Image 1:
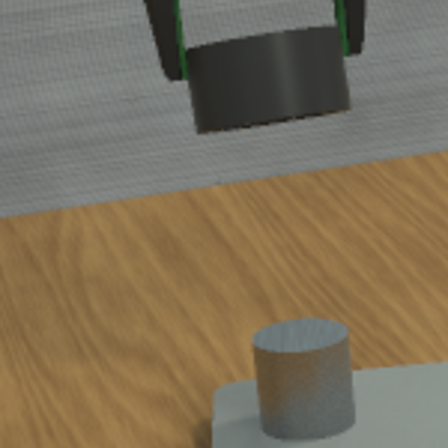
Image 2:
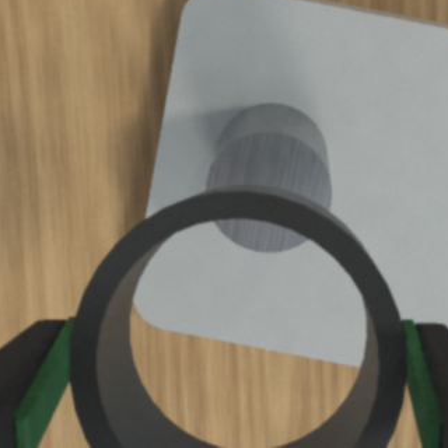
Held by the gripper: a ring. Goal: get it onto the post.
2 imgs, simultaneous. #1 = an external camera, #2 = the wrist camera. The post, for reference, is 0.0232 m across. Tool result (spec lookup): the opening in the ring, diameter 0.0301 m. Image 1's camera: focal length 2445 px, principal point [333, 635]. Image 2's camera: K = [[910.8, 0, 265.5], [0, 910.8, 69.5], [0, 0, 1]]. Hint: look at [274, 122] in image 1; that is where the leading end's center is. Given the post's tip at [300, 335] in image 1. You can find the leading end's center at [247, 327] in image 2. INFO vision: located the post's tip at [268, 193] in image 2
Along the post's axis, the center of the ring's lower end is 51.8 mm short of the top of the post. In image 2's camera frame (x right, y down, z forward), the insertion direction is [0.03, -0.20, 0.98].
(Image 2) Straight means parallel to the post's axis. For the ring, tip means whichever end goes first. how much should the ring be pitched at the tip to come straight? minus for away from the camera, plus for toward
+16°
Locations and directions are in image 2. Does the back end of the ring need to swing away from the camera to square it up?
Yes
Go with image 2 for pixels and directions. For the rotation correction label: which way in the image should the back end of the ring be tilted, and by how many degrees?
Right, 2°
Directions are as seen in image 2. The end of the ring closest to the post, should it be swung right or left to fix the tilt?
It should be swung left.
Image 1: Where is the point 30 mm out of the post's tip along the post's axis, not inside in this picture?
[288, 213]
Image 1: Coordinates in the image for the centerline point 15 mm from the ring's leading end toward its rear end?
[263, 55]
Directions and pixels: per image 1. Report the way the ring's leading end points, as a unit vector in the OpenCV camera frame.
[0.16, 0.97, 0.18]
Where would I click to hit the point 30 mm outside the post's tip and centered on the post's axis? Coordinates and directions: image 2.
[262, 258]
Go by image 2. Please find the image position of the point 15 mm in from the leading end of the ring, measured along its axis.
[239, 353]
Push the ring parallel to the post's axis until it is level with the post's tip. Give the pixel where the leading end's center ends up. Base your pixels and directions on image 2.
[261, 193]
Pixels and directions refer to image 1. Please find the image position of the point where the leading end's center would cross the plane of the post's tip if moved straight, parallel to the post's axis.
[295, 335]
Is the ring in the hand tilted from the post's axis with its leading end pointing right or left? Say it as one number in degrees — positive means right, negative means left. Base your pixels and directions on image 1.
3
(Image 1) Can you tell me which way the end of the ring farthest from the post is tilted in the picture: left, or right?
Left
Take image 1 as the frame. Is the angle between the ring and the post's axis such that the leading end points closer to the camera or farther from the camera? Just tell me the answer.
Closer
